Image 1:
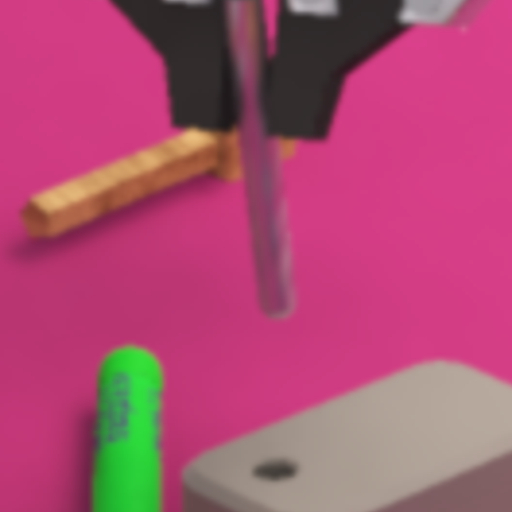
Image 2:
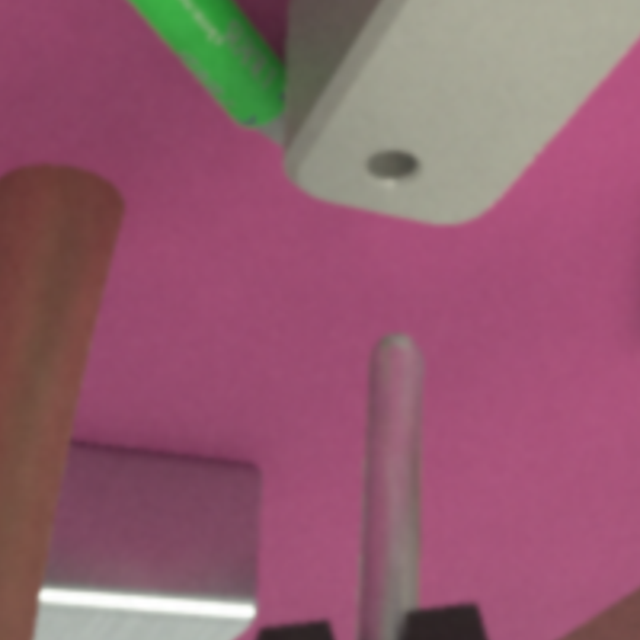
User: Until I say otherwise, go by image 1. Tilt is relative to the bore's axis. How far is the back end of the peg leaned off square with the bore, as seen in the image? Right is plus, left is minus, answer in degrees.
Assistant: -6°
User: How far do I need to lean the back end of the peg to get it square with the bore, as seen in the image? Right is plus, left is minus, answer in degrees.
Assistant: 6°
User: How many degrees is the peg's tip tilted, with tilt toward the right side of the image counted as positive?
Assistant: 6°
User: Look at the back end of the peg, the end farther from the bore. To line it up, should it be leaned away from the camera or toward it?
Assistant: Away
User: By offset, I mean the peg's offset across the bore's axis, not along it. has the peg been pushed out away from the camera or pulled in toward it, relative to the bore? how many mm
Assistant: pushed out away from the camera, 2 mm
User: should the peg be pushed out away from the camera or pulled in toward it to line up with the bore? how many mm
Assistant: pulled in toward the camera, 2 mm
